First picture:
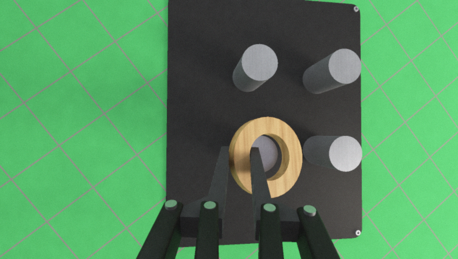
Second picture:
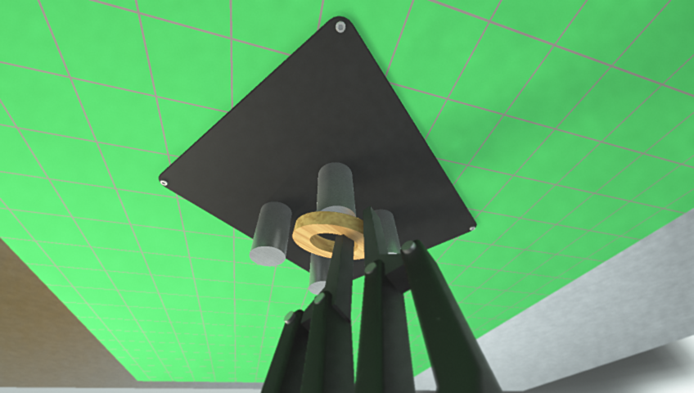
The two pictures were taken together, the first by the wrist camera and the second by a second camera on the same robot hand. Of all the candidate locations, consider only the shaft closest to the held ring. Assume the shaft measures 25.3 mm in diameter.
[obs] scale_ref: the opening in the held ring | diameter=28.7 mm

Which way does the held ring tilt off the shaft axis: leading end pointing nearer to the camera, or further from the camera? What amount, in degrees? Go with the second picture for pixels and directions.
13° nearer

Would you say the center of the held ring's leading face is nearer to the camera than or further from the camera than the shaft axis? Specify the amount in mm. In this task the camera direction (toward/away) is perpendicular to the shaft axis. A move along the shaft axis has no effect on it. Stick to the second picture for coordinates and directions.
0.9 mm nearer

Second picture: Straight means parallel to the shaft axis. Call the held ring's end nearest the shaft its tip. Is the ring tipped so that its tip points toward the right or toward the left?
Its tip points toward the right.

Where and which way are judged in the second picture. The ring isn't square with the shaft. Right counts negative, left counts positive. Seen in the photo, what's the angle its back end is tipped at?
10°
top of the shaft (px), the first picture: (259, 154)
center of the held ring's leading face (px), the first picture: (263, 156)
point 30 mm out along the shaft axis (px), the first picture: (273, 158)
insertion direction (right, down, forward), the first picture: [-0.13, 0.02, 0.99]
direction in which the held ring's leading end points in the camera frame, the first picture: [-0.40, 0.09, 0.91]
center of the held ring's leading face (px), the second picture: (336, 231)
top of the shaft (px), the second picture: (336, 219)
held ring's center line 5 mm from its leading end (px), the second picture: (334, 239)
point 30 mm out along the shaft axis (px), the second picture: (337, 261)
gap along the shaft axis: 10.4 mm
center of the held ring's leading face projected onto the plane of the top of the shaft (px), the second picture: (335, 218)
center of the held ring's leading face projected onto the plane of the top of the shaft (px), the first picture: (259, 155)

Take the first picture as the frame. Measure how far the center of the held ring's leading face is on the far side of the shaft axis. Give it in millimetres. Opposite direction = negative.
-0.1

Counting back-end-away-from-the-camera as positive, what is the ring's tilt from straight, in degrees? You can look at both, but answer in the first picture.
15 degrees

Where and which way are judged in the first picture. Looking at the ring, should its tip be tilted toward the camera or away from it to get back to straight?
away
